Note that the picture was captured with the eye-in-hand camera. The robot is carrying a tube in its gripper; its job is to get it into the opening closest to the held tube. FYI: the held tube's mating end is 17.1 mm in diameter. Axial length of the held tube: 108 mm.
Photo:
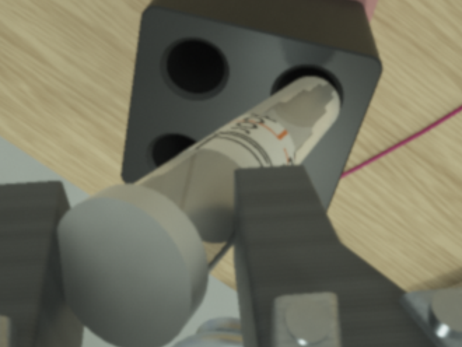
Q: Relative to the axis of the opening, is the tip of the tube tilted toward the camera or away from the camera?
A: Away

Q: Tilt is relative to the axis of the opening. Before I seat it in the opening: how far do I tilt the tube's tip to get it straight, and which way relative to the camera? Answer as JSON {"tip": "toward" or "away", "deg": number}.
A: {"tip": "toward", "deg": 17}

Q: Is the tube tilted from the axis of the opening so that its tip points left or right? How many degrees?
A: Right, 13°

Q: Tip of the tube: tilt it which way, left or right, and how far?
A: 13° to the left

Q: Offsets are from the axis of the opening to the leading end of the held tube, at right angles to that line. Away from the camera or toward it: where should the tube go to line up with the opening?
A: Away from it

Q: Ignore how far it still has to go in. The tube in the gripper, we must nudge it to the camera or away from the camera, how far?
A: Away from the camera, 5.3 mm.
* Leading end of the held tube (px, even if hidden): (312, 103)
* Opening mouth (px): (306, 96)
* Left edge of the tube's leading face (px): (287, 102)
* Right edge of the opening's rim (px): (338, 96)
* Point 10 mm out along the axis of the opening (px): (306, 111)
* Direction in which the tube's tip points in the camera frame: [0.42, -0.18, 0.89]
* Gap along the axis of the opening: 14.3 mm
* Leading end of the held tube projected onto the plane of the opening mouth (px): (311, 82)
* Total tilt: 22°
